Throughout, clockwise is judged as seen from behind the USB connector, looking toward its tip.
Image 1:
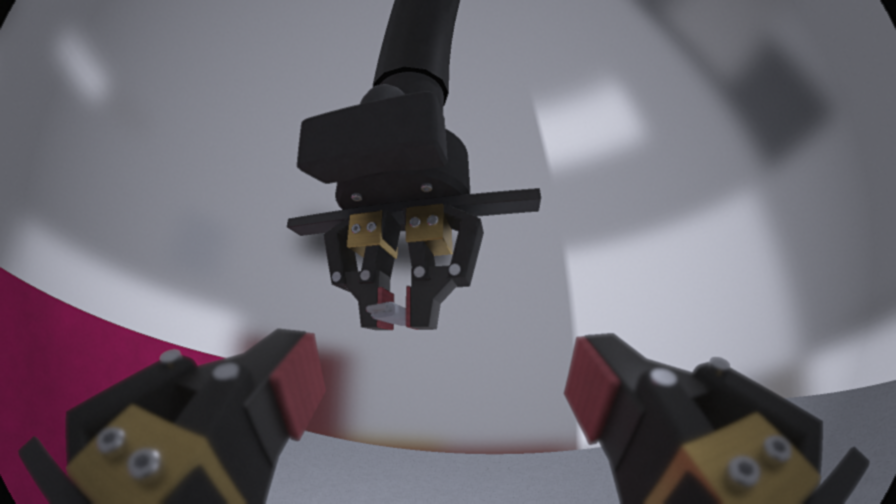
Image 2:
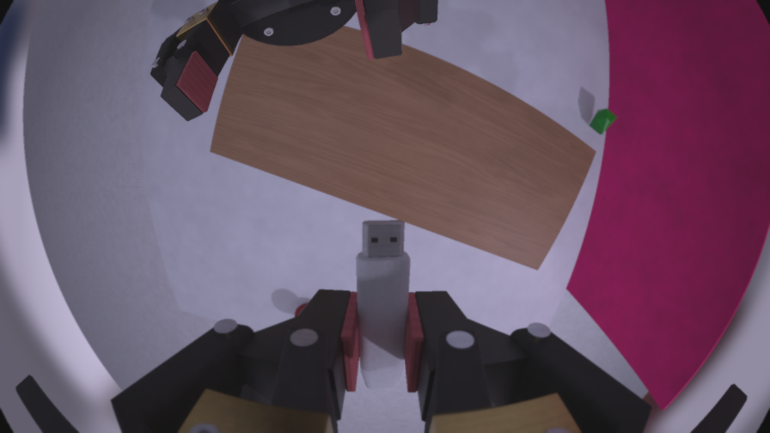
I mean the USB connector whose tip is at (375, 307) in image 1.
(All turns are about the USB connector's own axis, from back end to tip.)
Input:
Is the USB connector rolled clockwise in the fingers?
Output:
Yes
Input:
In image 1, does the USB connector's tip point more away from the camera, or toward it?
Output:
Toward
